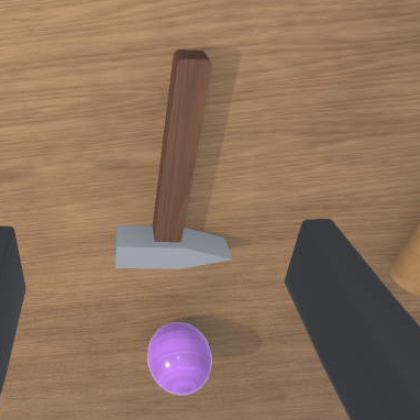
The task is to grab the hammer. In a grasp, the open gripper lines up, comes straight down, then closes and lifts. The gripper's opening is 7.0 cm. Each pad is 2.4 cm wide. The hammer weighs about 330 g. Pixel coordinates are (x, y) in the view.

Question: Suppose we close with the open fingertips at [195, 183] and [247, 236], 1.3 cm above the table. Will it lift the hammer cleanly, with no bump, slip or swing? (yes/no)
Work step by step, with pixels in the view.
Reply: Way in: a finger hits the hammer at [192, 179].
Answer: no
